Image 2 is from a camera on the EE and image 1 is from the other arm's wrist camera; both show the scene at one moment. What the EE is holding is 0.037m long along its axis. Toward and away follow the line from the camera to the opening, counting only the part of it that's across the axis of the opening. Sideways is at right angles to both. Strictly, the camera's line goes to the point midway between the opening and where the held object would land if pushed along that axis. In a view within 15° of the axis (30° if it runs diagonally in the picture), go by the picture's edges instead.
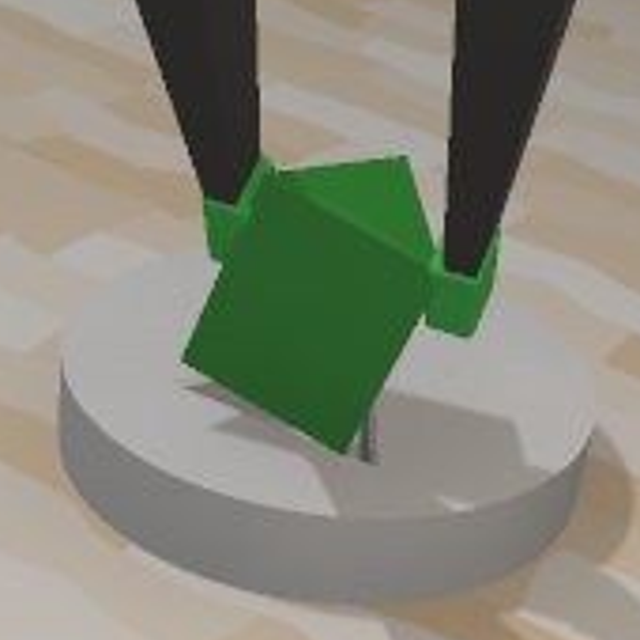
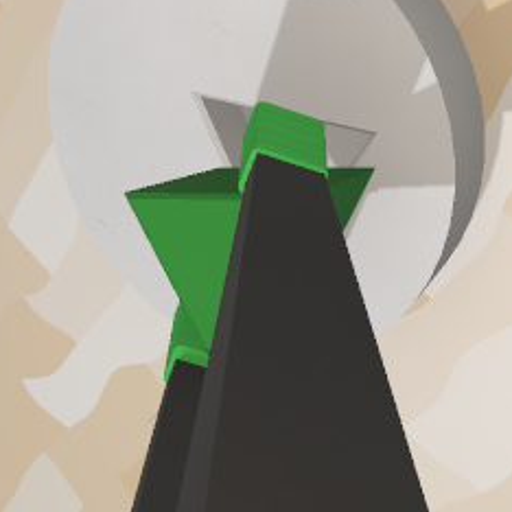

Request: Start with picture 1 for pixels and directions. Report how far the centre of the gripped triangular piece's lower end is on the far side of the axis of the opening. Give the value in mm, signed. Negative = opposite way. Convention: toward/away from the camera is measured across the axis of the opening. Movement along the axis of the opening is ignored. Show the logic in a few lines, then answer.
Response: Picture 1: leading end at (279, 385), opening at (305, 394)
Picture 2: leading end at (298, 215), opening at (277, 168)
Let g be the gap along the axis, d the offset away from picture 1's camera, and s the offset to the right in picture 1
s ≈ -4.4 mm
In picture 1 it looks 1.0 mm out along the axis: 0.86 g + 0.51 d = 1.0
In picture 2 it looks 8.8 mm across the axis (down is positive): -0.71 d - 0.7 s = 8.8
Solving: g = 5.9 mm, d = -8.1 mm
Answer: -8.1

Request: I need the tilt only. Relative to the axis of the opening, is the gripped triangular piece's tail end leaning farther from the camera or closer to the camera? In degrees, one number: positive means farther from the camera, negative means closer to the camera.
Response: -7

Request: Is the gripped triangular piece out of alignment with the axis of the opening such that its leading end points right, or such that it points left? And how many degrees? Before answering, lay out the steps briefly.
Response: Leading end at (279, 385)
30 mm back along its center line: (354, 235)
If it were straight, that would be at (300, 209)
The difference has a component of 56.6 px right
At about 6.82 px/mm, that's 56.6 / 6.82 = 8.3 mm
Its tail end leans asin(8.3 / 30) = 16° that way, so its leading end points left
Answer: Left, 16 degrees

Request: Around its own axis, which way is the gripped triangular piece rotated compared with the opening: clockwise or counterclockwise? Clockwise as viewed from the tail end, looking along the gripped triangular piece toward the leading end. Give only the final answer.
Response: Counterclockwise
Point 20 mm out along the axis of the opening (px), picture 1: (320, 284)
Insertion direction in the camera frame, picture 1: [-0.08, 0.82, 0.57]
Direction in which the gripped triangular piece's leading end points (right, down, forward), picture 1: [-0.33, 0.68, 0.65]
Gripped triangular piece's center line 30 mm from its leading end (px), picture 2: (233, 245)
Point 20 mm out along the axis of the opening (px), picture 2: (218, 209)
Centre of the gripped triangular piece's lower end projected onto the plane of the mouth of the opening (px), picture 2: (314, 202)
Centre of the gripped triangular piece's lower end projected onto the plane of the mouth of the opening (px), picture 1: (275, 417)

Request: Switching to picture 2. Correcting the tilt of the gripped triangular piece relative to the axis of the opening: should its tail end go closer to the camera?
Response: No

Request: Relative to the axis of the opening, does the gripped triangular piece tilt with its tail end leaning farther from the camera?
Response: No

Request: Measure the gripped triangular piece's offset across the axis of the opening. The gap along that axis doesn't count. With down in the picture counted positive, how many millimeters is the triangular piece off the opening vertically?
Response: 8.9 mm

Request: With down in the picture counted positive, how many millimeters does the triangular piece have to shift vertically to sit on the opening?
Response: -8.9 mm
